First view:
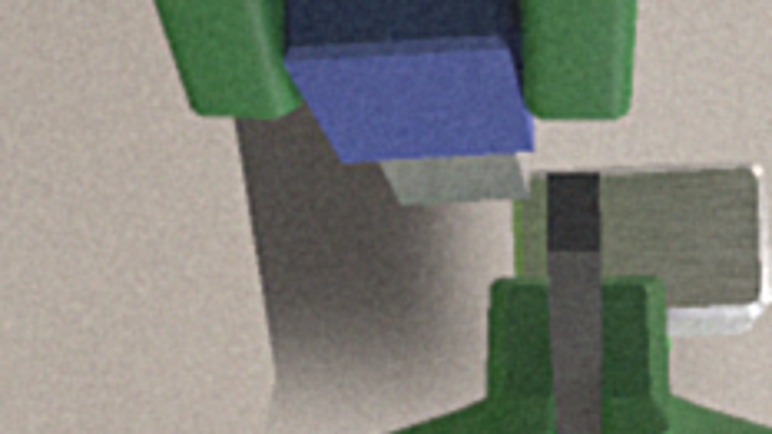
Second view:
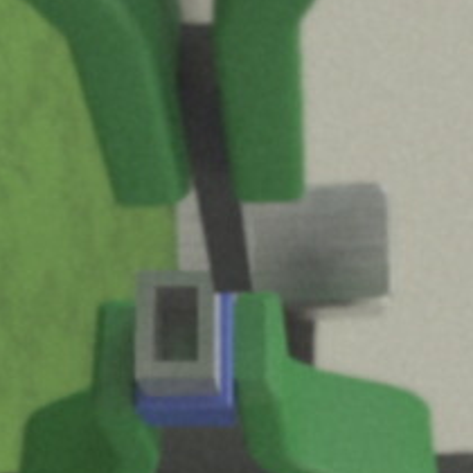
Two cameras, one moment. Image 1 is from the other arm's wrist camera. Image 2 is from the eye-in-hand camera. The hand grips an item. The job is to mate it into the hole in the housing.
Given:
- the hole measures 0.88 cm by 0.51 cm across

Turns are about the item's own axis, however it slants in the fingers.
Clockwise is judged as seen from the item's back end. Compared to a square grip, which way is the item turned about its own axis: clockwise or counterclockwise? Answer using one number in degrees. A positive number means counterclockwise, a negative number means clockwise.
0
